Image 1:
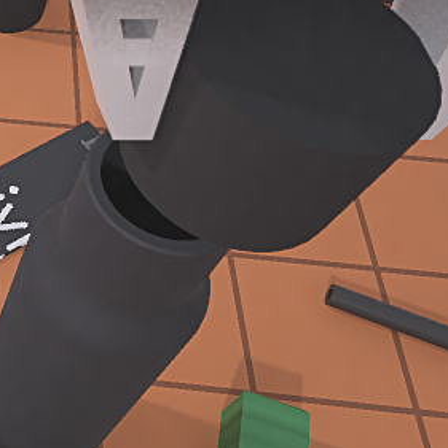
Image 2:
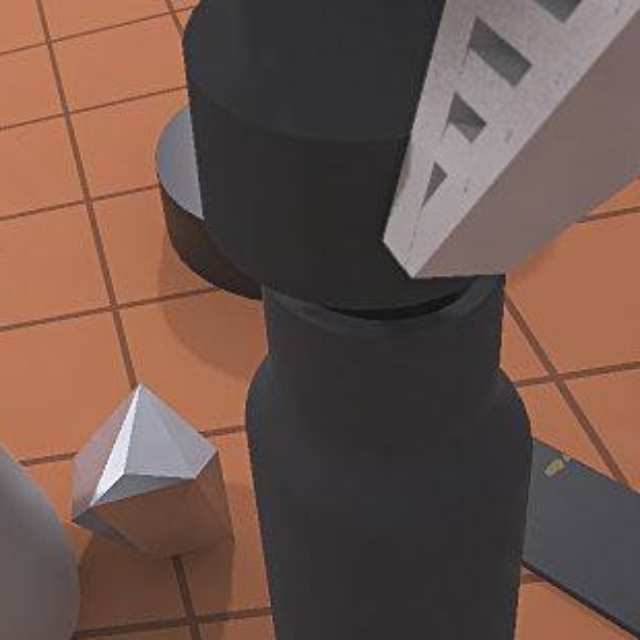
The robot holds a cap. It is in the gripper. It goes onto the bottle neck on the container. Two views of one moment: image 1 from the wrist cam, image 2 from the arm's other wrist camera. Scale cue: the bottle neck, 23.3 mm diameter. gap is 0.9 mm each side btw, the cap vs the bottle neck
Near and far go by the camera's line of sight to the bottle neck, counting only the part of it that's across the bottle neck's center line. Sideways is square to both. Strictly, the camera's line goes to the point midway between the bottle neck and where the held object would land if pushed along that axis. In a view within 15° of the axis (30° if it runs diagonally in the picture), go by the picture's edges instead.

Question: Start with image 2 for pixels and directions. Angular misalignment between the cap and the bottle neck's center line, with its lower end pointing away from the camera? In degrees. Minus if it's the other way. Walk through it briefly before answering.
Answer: Lower end at (351, 199)
20 mm back along its center line: (351, 40)
If it were straight, that would be at (343, 32)
The difference has a component of 7.7 px towards the camera
At about 6.7 px/mm, that's 7.7 / 6.7 = 1.1 mm
Its top leans asin(1.1 / 20) = 3° that way, so its lower end points away from the camera
So: 3

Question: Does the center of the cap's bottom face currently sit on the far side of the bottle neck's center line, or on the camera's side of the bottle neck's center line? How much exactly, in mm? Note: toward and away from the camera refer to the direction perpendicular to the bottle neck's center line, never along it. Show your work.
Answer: Image 2: lower end at (351, 199), bottle neck at (376, 251)
Image 1: lower end at (225, 157), bottle neck at (168, 181)
Let g be the gap along the axis, d the offset away from image 2's camera, and s the offset to the right in image 2
s ≈ -2.1 mm
In image 2 it looks 5.0 mm out along the axis: 0.7 g + 0.71 d + 0.01 s = 5.0
In image 1 it looks 4.5 mm across the axis (right is positive): -0.98 d - 0.2 s = 4.5
Solving: g = 11.4 mm, d = -4.2 mm
So: camera's side, 4.2 mm

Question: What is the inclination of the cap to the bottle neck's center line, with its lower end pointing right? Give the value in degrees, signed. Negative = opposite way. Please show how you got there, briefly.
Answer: Lower end at (351, 199)
20 mm back along its center line: (351, 40)
If it were straight, that would be at (343, 32)
The difference has a component of 7.2 px right
At about 12.78 px/mm, that's 7.2 / 12.78 = 0.6 mm
Its top leans asin(0.6 / 20) = 2° that way, so its lower end points left
So: -2

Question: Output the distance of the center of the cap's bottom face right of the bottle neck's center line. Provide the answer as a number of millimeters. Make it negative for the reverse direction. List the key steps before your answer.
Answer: Lower end at (351, 199), bottle neck at (376, 251)
Gap along the axis ≈ 11.5 mm
Pushed straight on, it lands at (354, 280)
Its miss has a component of 22.4 px left
Scale that way ≈ 10.7 px/mm
Offset = 22.4 / 10.7 = 2.1 mm
So: -2.1
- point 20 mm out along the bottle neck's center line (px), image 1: (219, 94)
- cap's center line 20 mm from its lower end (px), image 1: (303, 56)
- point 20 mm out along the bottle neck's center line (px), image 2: (371, 104)
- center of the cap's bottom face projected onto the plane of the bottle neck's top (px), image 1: (195, 203)
